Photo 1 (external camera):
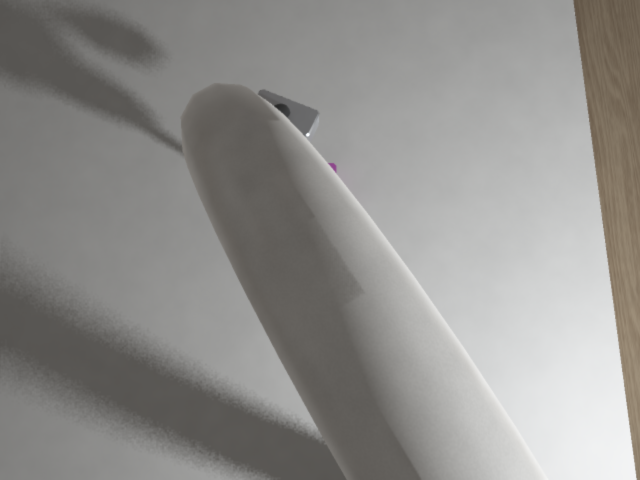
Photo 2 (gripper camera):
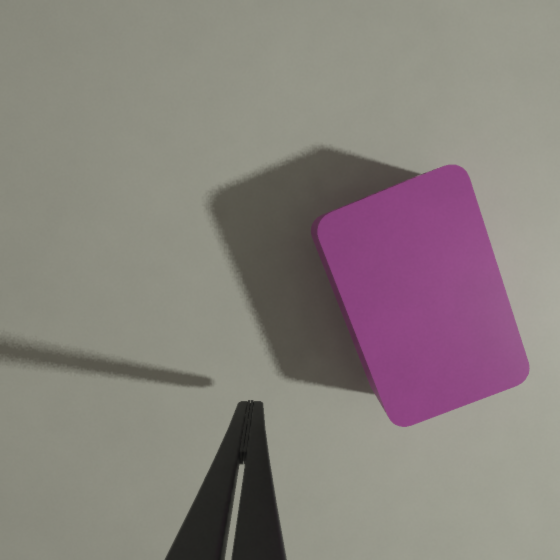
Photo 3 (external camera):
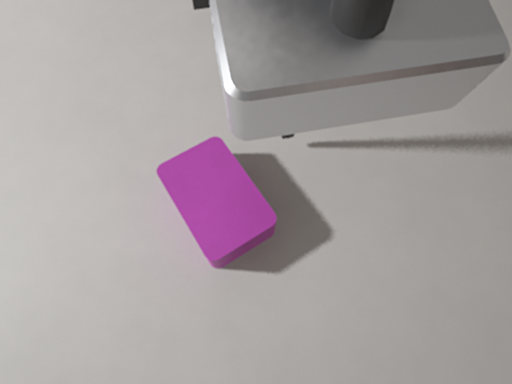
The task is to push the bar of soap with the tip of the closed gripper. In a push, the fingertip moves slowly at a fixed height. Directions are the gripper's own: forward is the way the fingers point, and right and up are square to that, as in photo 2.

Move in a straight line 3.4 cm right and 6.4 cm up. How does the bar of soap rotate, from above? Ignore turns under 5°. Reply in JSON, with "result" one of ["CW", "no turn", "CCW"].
{"result": "CW"}

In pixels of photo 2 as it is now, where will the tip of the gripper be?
(347, 230)

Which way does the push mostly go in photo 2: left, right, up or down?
up
